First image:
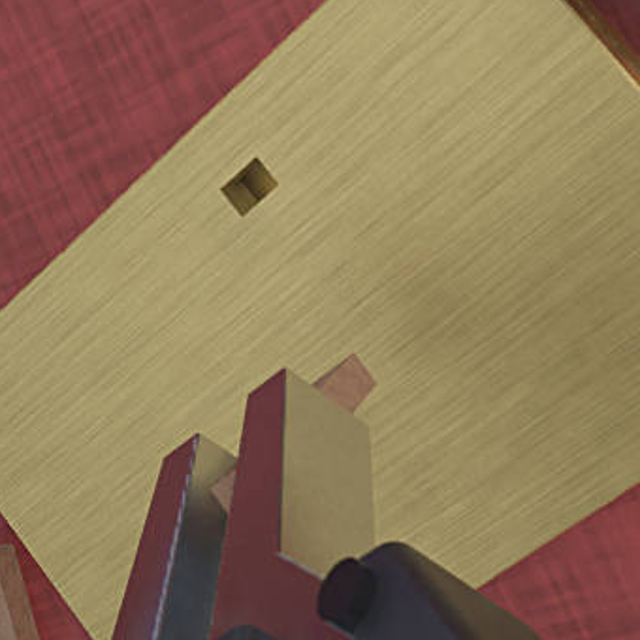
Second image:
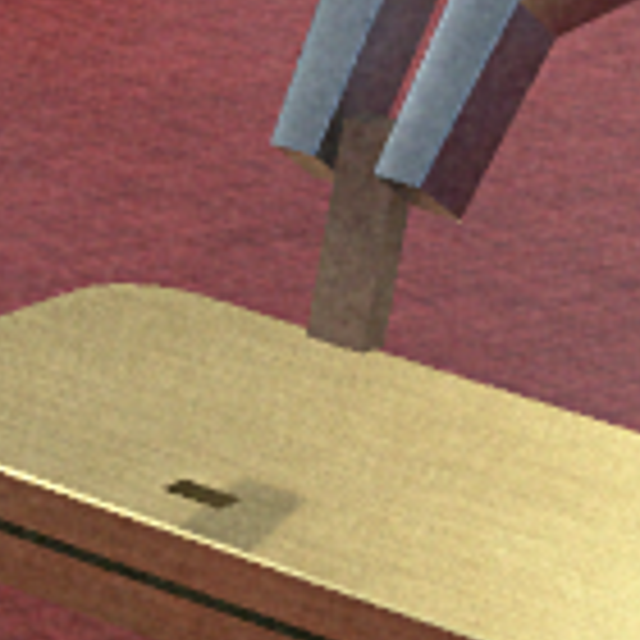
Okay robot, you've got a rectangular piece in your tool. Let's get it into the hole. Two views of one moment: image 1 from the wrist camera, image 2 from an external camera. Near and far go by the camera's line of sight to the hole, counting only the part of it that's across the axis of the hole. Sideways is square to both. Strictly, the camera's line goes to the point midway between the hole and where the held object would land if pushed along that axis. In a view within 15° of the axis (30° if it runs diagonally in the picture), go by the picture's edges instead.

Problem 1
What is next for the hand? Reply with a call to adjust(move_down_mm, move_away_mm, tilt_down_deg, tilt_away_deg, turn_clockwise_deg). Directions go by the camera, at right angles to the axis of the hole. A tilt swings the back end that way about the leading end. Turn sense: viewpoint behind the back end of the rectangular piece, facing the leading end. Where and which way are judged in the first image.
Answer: adjust(-27.6, 1.1, 0, 0, -2)

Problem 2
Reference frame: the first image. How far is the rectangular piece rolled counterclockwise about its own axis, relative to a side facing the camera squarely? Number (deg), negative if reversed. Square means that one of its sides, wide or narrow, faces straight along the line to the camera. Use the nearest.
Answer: -10
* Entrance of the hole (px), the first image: (249, 187)
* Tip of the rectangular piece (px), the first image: (344, 383)
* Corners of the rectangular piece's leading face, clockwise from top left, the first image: (311, 383), (353, 352), (377, 383), (334, 414)
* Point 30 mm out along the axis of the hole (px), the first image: (125, 254)
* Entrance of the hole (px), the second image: (201, 494)
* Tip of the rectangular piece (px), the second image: (344, 341)
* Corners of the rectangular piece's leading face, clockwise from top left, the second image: (306, 336), (328, 328), (384, 346), (361, 354)
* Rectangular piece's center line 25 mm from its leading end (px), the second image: (383, 128)
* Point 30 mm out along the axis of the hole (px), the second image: (244, 235)
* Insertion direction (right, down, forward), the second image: [-0.08, 0.88, 0.46]
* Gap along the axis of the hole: 12 mm
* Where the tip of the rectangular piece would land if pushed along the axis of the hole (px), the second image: (327, 438)
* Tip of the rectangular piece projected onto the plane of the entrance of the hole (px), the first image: (377, 346)
